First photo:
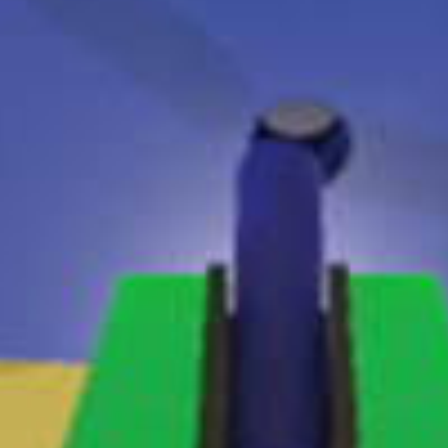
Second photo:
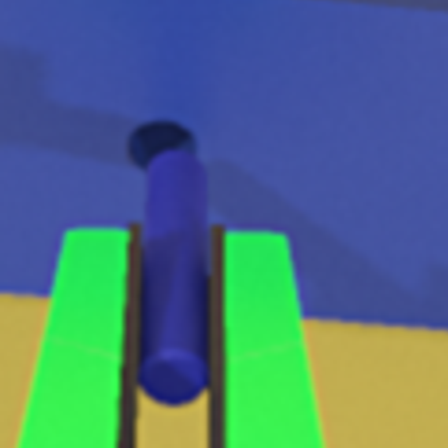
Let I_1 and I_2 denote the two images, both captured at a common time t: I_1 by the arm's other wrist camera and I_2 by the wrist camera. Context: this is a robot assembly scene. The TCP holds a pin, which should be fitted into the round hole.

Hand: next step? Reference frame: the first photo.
Swing the pin's back end 6 deg towards the camera, pivoting on its leading end. Shift the pin 1.3 mm right. Then guide it straight in.
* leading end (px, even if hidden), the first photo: (279, 172)
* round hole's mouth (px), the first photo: (299, 145)
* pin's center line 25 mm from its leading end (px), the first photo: (277, 414)
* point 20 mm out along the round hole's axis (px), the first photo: (303, 290)
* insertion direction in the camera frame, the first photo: [0.00, -0.42, 0.91]
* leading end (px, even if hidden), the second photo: (176, 173)
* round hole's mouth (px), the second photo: (162, 150)
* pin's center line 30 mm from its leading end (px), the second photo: (173, 369)
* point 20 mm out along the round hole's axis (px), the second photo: (158, 289)
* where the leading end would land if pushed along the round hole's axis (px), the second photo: (177, 149)
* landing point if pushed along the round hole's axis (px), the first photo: (279, 147)
